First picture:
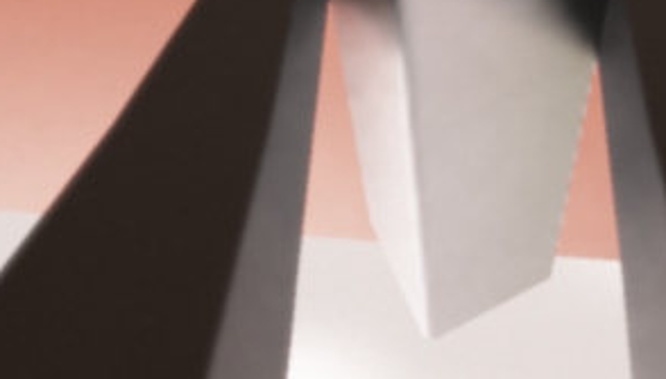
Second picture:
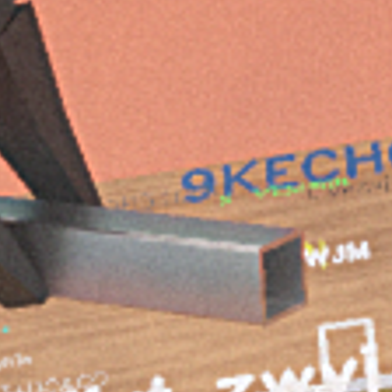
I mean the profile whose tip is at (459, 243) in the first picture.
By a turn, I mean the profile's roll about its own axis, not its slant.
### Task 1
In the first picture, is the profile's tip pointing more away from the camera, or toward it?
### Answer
away

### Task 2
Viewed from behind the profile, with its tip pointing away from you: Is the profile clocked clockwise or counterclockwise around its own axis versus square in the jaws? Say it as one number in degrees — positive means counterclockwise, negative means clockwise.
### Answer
27

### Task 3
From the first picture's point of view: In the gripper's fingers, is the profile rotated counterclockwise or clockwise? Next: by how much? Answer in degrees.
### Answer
counterclockwise, 27°

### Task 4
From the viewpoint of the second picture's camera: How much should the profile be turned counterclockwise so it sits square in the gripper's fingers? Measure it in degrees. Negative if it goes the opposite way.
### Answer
27
